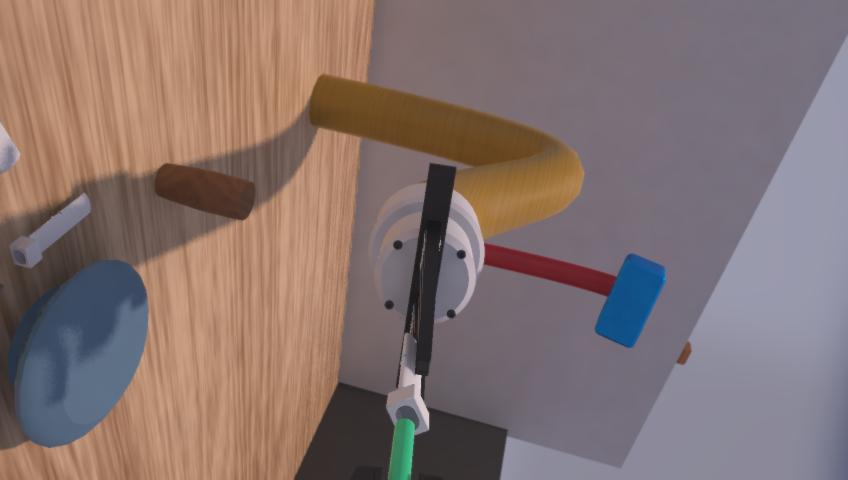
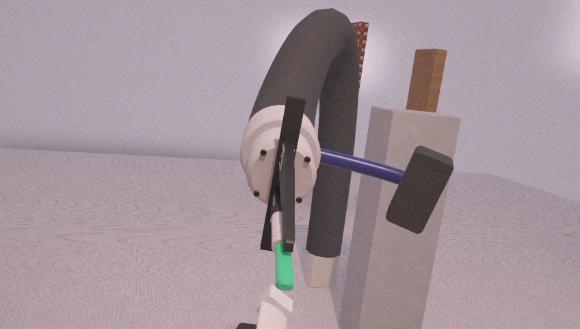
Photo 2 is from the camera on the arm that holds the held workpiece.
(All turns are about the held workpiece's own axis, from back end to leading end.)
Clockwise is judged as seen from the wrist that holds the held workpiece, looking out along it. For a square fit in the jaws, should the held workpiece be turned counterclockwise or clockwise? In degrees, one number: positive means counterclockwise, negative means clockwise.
31
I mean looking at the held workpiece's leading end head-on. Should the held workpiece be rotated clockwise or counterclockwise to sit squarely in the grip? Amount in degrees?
31° clockwise
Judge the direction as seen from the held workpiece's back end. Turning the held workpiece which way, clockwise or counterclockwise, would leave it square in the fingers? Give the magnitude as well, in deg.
31° counterclockwise
